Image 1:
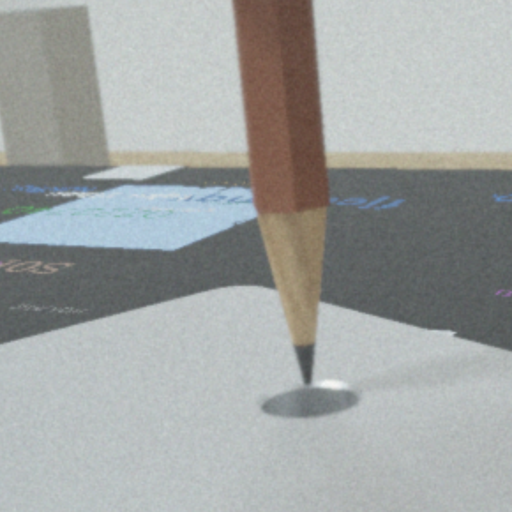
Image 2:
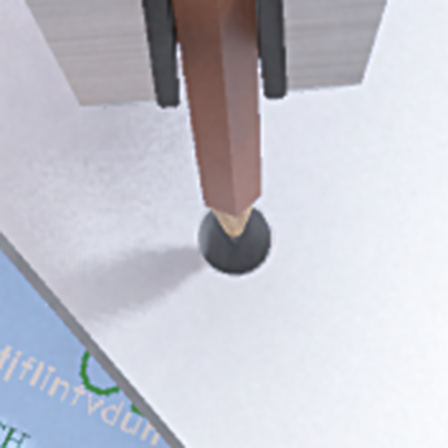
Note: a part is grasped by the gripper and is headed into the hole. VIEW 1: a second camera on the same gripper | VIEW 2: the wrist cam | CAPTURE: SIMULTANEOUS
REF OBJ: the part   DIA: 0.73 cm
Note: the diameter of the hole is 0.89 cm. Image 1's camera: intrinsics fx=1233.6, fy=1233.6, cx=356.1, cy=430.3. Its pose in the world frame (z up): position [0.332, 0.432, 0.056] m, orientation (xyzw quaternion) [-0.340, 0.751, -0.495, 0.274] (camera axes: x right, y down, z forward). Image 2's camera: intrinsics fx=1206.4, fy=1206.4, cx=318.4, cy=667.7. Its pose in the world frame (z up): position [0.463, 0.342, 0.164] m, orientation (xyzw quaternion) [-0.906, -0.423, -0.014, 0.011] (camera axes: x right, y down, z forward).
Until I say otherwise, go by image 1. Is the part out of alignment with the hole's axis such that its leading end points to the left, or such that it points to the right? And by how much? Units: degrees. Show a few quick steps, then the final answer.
Leading end at (308, 384)
30 mm back along its center line: (275, 38)
If it were straight, that would be at (275, 38)
The difference has a component of 0.0 px to the right
At about 12.22 px/mm, that's 0.0 / 12.22 = 0.0 mm
Its rear end leans asin(0.0 / 30) = 0° that way
So: 0°
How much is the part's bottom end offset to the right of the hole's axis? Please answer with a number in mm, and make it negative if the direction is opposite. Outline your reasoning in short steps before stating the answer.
Leading end at (308, 384), hole at (310, 399)
Gap along the axis ≈ 1.2 mm
Pushed straight in, it lands at (309, 396)
Its miss has a component of 0.9 px to the left
Scale that way ≈ 11.04 px/mm
Offset = 0.9 / 11.04 = 0.1 mm
So: -0.1
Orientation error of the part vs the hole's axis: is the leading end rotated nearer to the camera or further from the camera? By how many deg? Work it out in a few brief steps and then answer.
If it were straight, the part would be seen about 71° from end-on
It's seen about 71° from end-on
Its rear end leans 71 - 71 = 0°
So: 0°
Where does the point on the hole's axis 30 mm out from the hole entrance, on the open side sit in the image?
(277, 53)
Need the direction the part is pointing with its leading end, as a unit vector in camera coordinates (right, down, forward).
[0.07, 0.93, 0.36]
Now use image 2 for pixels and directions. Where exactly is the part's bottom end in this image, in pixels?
(235, 239)
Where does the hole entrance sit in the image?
(234, 236)
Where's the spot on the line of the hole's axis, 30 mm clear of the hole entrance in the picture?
(223, 122)
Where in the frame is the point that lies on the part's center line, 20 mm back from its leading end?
(228, 169)
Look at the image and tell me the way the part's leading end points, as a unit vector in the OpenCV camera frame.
[-0.03, 0.01, 1.00]
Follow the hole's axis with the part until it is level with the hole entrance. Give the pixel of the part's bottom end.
(235, 243)
